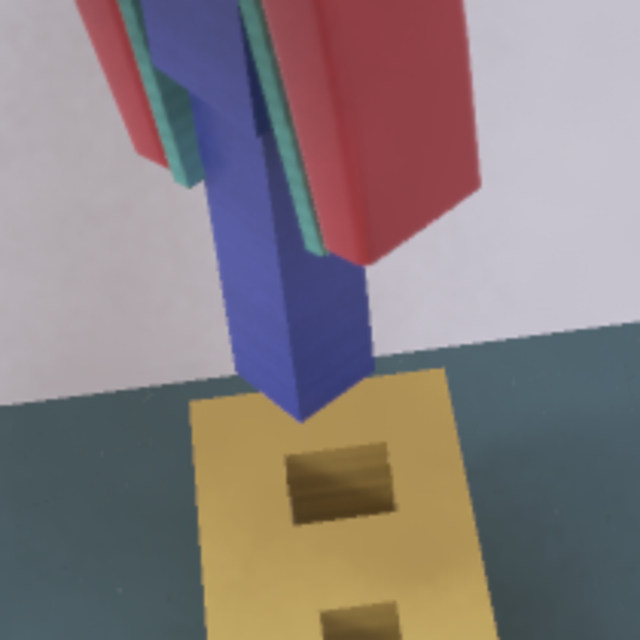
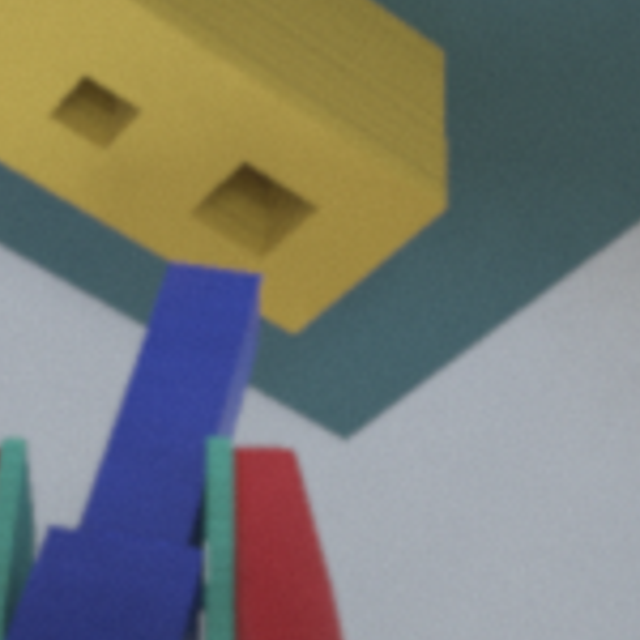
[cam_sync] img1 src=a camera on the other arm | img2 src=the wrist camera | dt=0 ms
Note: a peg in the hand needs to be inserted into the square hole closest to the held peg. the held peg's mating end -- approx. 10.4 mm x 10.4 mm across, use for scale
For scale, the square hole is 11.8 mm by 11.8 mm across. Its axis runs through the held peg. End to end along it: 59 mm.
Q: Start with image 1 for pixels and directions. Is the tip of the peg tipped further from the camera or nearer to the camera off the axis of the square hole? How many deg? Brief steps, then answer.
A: Tip at [305, 374]
30 mm back along its center line: [277, 157]
If it were straight, that would be at [271, 134]
The difference has a component of 22.2 px nearer to the camera
At about 5.98 px/mm, that's 22.2 / 5.98 = 3.7 mm
Its tail end leans asin(3.7 / 30) = 7° that way, so its tip points further from the camera
Answer: Further, 7°
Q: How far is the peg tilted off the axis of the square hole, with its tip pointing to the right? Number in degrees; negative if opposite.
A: 0
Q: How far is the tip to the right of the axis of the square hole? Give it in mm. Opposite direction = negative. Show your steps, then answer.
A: Tip at [305, 374], square hole at [340, 483]
Gap along the axis ≈ 20.4 mm
Pushed straight in, it lands at [325, 515]
Its miss has a component of 18.7 px to the left
Scale that way ≈ 8.99 px/mm
Offset = 18.7 / 8.99 = 2.1 mm
Answer: -2.1
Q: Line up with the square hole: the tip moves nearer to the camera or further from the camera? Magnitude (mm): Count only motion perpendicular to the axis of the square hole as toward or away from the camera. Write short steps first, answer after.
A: Image 1: tip at [305, 374], square hole at [340, 483]
Image 2: tip at [215, 299], square hole at [253, 211]
Let g be the gap along the axis, d the offset away from image 1's camera, and s the offset to the right in image 1
s ≈ -2.1 mm
In image 1 it looks 11.8 mm out along the axis: 0.74 g + 0.67 d = 11.8
In image 2 it looks -3.0 mm across the axis (right is positive): 0.85 d - 0.53 s = -3.0
Solving: g = 20.3 mm, d = -4.8 mm
Answer: Further, 4.8 mm
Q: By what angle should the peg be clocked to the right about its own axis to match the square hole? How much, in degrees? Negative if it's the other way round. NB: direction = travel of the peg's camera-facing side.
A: -36
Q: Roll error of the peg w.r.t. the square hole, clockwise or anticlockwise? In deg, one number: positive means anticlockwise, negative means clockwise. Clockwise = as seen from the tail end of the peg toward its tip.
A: +36
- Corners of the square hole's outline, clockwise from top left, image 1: [283, 455], [386, 441], [398, 511], [292, 526]
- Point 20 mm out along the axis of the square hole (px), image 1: [321, 345]
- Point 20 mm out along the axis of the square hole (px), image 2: [239, 327]
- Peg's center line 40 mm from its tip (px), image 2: [131, 576]
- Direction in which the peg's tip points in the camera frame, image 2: [0.18, -0.62, 0.76]
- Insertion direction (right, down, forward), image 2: [0.08, -0.69, 0.72]
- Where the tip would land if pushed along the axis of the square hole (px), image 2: [231, 182]
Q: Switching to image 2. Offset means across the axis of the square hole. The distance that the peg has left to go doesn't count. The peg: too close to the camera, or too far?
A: Too close
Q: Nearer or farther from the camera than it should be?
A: nearer
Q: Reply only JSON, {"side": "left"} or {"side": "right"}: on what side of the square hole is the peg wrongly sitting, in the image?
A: {"side": "left"}
